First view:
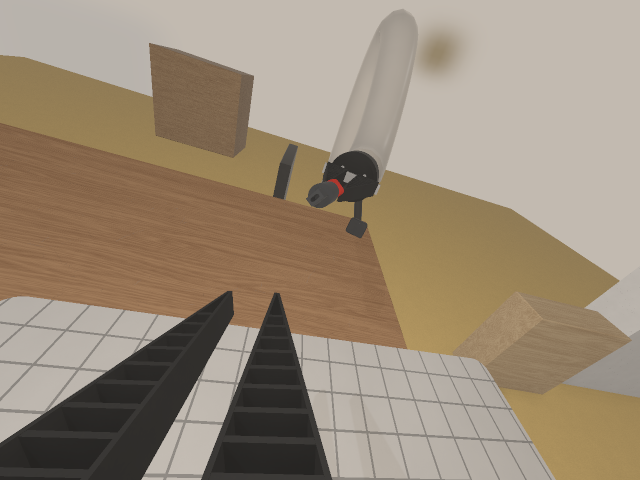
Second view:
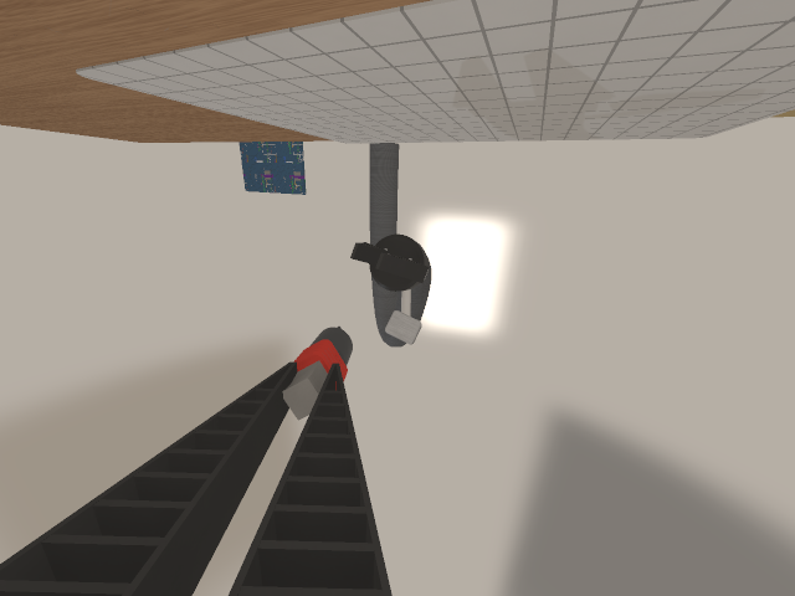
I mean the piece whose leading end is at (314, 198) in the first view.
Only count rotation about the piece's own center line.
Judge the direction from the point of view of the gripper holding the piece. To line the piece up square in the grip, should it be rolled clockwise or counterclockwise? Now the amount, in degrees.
clockwise, 31°
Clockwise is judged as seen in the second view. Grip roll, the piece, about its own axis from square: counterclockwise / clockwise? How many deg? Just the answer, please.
counterclockwise, 31°
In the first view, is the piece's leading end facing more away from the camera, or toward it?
toward
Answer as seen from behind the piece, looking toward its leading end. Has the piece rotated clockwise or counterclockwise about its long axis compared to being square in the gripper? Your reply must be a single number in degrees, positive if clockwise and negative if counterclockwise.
-31
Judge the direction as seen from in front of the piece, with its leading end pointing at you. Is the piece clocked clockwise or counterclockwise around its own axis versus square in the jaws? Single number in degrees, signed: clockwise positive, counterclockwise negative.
31
